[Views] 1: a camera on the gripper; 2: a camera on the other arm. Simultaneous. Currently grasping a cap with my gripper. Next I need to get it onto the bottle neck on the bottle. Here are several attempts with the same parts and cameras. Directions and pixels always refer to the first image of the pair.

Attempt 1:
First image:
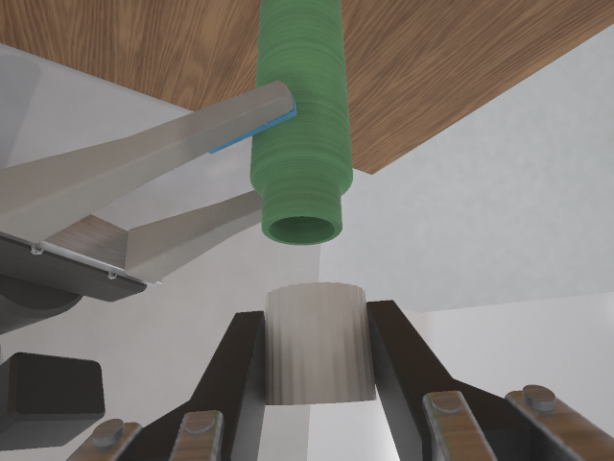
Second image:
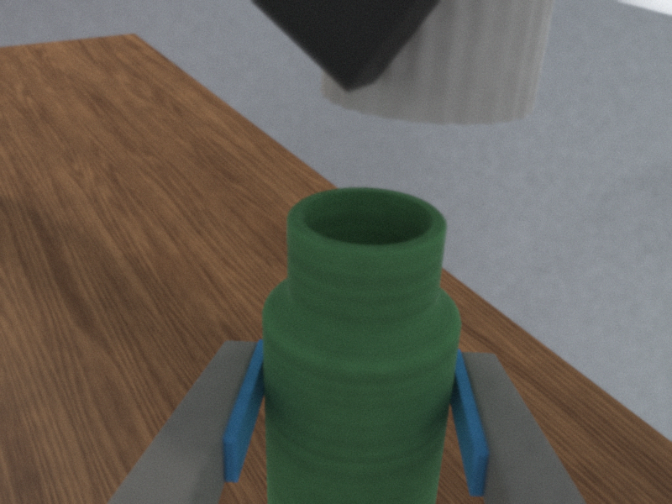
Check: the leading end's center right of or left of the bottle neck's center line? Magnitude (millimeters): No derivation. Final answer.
3.8 mm right
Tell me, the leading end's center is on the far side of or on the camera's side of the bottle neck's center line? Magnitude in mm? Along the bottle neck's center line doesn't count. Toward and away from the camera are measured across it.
6.5 mm to the far side
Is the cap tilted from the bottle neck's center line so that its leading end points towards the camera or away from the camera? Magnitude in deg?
0.6° towards
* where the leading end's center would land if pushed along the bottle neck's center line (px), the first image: (314, 238)

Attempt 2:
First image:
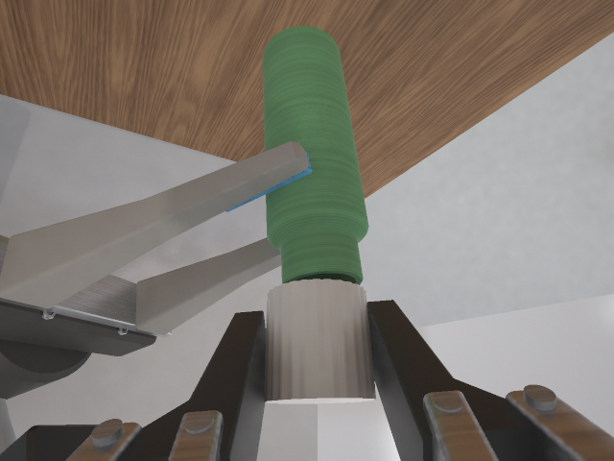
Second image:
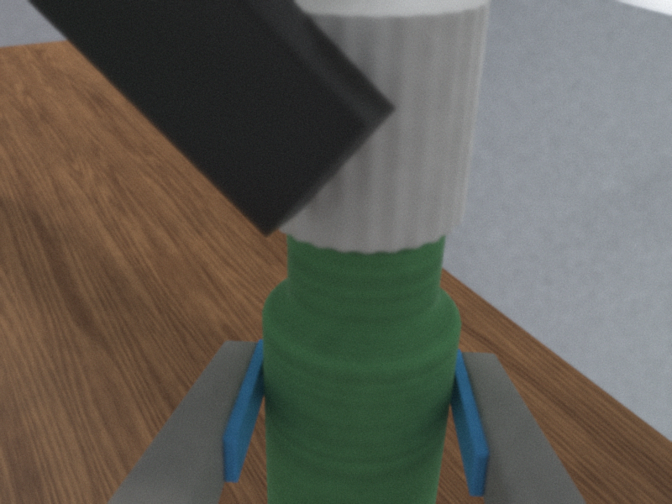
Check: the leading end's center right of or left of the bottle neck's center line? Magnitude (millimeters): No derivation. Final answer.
2.2 mm left
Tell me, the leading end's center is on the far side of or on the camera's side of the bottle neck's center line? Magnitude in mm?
0.2 mm to the far side
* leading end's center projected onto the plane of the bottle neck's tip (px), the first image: (315, 285)
